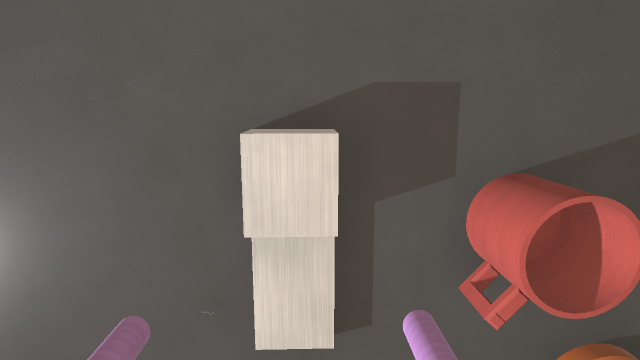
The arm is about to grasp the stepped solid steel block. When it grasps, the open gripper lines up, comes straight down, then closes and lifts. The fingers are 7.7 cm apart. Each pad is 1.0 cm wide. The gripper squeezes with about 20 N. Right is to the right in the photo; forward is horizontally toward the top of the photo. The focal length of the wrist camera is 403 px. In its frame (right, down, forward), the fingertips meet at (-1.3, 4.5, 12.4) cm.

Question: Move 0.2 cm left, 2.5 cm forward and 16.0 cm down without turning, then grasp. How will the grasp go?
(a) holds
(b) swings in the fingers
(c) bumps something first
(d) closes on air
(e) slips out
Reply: b

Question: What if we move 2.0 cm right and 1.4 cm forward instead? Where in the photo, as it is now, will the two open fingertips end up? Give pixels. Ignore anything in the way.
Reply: (216, 285) and (469, 280)

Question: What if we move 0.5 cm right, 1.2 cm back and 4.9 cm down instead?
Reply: (209, 292) and (387, 289)
